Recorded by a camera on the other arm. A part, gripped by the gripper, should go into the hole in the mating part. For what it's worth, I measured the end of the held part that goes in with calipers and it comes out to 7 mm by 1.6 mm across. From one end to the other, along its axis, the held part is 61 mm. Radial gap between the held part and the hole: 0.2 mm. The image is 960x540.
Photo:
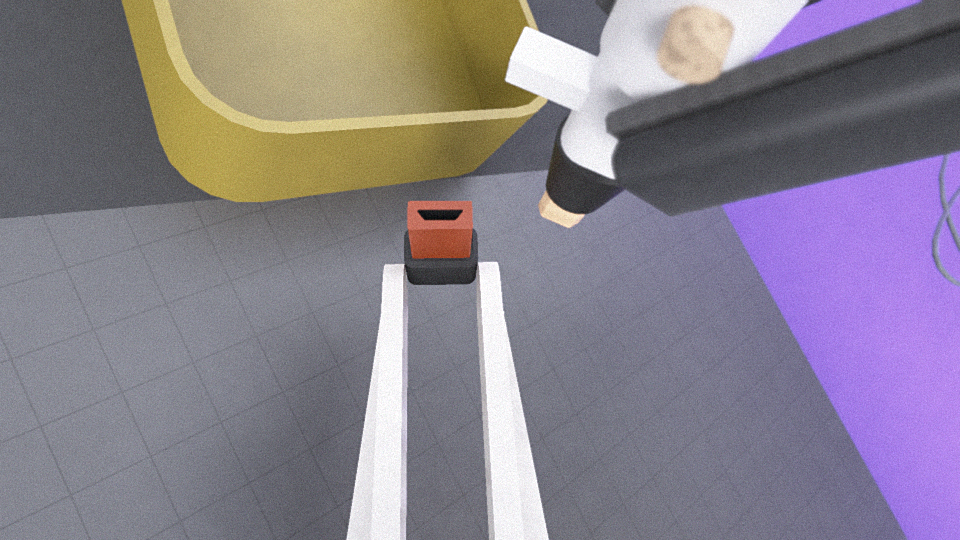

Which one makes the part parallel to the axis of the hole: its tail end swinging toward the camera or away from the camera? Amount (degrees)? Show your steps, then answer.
If it were straight, the part would be seen about 27° from end-on
It's seen about 22° from end-on
Its tail end leans 27 - 22 = 5° toward the camera, so its tip points away from the camera
Answer: 5 degrees away
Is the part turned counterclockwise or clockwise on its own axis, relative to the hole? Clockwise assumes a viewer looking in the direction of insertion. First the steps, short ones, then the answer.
Across its tip, its midline runs from (536, 209) to (576, 226)
Matched to the hole, that would run from (535, 217) to (577, 217)
So it's rolled about 24° clockwise
Answer: clockwise
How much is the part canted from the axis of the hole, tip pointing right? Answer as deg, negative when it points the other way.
-4
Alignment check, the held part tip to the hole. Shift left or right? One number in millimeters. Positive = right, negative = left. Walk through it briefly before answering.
Tip at (556, 217), hole at (440, 214)
Gap along the axis ≈ 1.6 mm
Pushed straight in, it lands at (554, 222)
Its miss has a component of 114.0 px right
Scale that way ≈ 6.26 px/mm
Offset = 114.0 / 6.26 = 18.2 mm
Answer: -18.2
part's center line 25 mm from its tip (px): (602, 150)
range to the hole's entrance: 9.7 cm
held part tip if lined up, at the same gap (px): (440, 210)
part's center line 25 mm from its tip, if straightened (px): (591, 129)
